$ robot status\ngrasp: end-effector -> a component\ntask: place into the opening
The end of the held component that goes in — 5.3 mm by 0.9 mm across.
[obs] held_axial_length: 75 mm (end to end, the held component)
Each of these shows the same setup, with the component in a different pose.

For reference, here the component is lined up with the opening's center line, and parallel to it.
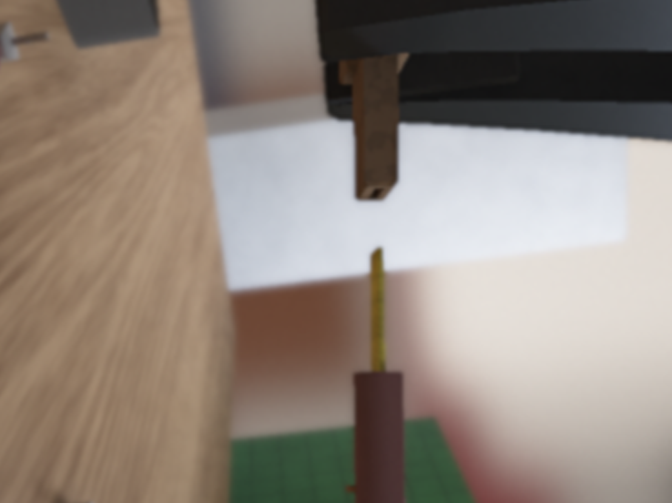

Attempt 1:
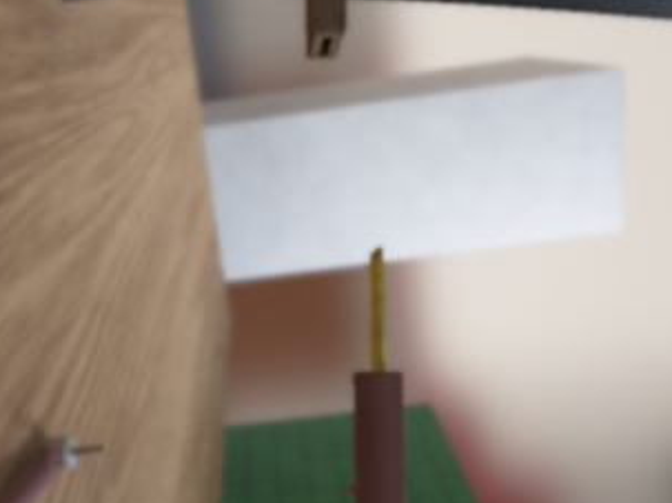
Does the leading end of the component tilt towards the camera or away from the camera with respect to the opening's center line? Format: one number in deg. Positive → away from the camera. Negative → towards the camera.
0
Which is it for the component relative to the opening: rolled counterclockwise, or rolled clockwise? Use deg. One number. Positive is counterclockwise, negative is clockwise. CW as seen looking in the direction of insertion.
0
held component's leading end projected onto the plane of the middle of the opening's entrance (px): (374, 46)

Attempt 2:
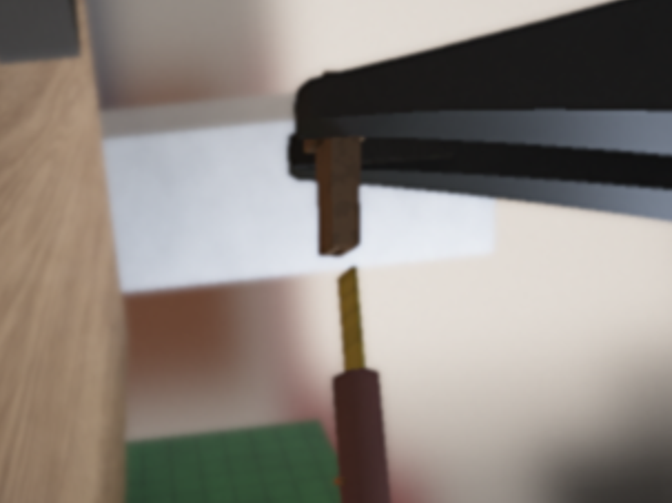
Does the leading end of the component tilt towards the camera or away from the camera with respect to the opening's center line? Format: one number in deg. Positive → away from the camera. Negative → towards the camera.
+13
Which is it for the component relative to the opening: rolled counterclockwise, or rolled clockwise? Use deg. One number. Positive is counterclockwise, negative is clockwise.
-11
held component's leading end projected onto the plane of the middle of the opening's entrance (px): (346, 248)

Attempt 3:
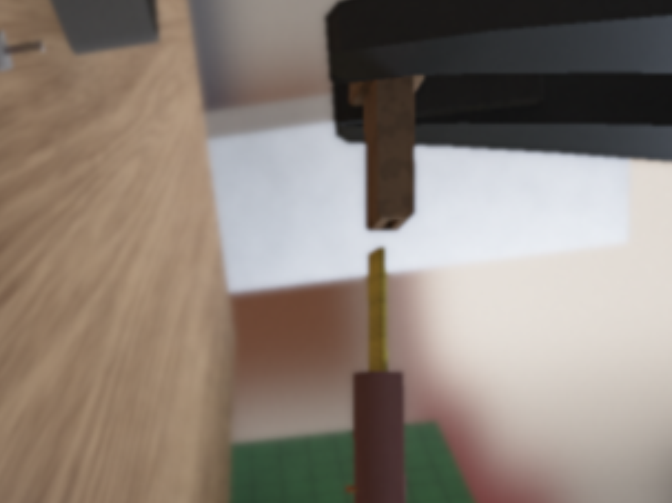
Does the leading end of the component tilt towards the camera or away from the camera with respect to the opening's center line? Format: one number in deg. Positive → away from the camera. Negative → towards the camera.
0
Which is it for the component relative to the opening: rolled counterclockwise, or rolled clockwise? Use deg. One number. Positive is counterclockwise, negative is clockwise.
-7
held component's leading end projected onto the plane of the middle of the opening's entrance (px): (376, 237)

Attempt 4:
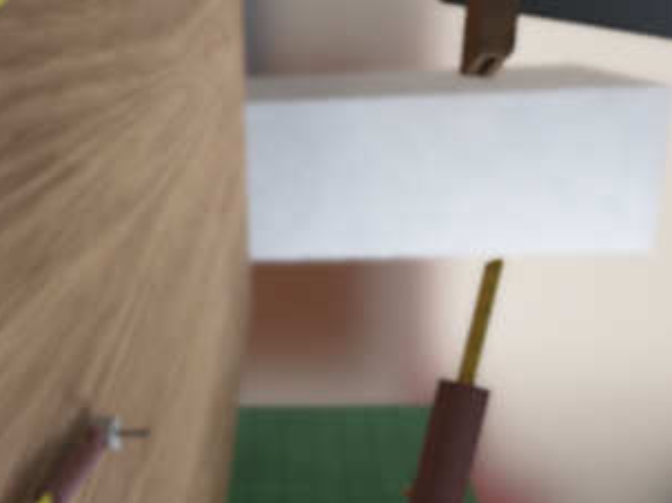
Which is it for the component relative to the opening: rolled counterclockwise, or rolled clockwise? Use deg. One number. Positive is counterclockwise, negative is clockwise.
0
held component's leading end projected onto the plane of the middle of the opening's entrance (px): (512, 72)

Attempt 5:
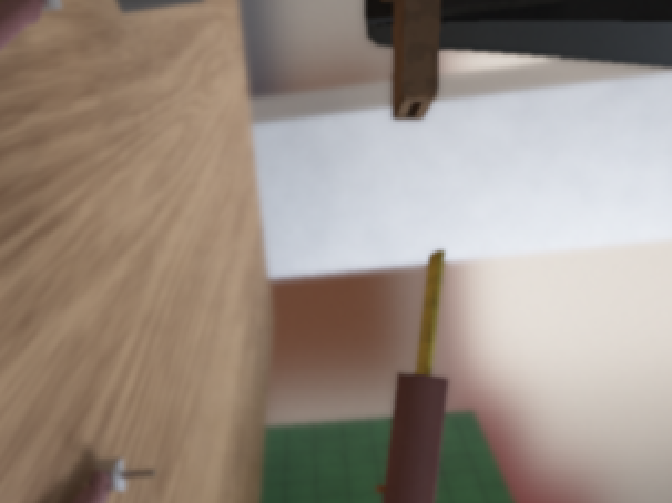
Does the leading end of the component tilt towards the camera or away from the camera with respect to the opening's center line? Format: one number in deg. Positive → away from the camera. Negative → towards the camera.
0
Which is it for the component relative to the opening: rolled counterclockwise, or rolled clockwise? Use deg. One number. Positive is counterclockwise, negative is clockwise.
-2
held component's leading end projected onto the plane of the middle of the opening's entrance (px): (439, 114)
